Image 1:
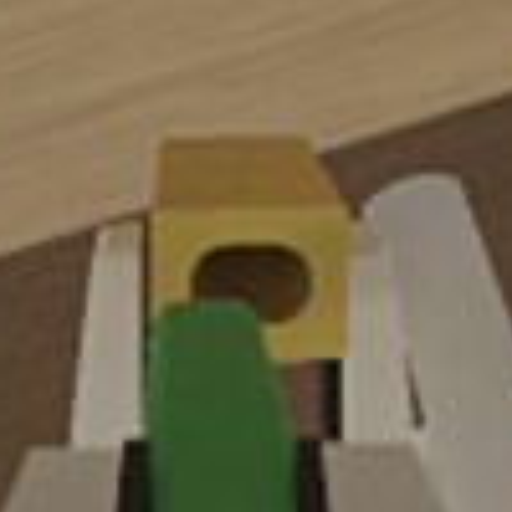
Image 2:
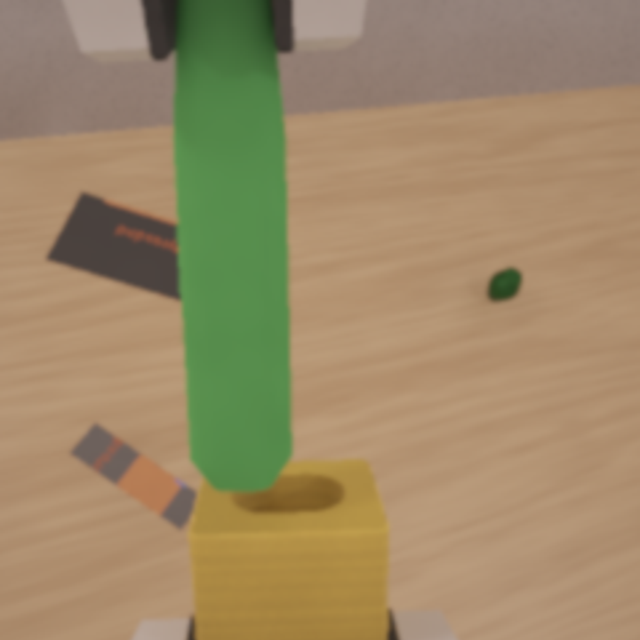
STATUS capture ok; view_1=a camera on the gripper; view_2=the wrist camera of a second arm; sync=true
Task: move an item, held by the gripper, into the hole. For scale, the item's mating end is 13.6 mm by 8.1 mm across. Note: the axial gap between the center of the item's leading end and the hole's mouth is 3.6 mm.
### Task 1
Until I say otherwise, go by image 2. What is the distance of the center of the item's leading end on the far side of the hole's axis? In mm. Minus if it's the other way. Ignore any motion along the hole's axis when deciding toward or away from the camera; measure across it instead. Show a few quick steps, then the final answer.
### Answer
Image 2: leading end at (242, 484), hole at (288, 492)
Image 1: leading end at (205, 325), hole at (251, 284)
Let g be the gap along the axis, d the offset away from image 2's camera, and s the offset to the right in image 2
s ≈ -6.2 mm
In image 2 it looks 1.2 mm out along the axis: 0.87 g + 0.49 d + 0.02 s = 1.2
In image 1 it looks 3.7 mm out along the axis: 0.31 g - 0.94 d + 0.14 s = 3.7
Solving: g = 3.6 mm, d = -3.7 mm
Final answer: -3.7
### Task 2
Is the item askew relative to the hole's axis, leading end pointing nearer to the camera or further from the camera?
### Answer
Nearer
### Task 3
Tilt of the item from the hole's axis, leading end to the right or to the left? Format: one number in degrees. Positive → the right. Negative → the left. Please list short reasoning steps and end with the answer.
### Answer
Leading end at (242, 484)
50 mm back along its center line: (227, 84)
If it were straight, that would be at (221, 74)
The difference has a component of 4.1 px to the right
At about 8.82 px/mm, that's 4.1 / 8.82 = 0.5 mm
Its tail end leans asin(0.5 / 50) = 1° that way, so its leading end points to the left
Final answer: -1
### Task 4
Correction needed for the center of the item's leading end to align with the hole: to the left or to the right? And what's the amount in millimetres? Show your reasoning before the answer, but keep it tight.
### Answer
Leading end at (242, 484), hole at (288, 492)
Gap along the axis ≈ 3.6 mm
Pushed straight in, it lands at (243, 508)
Its miss has a component of 45.1 px to the left
Scale that way ≈ 7.3 px/mm
Offset = 45.1 / 7.3 = 6.2 mm
Final answer: 6.2 mm right
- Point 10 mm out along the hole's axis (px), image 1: (256, 311)
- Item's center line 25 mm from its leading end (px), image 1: (210, 383)
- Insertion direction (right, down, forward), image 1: [-0.06, -0.02, 1.00]
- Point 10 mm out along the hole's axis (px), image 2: (286, 426)
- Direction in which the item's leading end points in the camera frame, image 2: [0.02, 0.98, 0.17]
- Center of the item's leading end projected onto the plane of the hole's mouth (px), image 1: (204, 315)
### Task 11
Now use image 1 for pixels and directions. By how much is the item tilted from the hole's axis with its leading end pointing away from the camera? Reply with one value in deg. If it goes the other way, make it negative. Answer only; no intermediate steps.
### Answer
6
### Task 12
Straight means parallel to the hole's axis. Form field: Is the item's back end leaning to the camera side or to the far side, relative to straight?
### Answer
The back end leans 6° to the camera side.
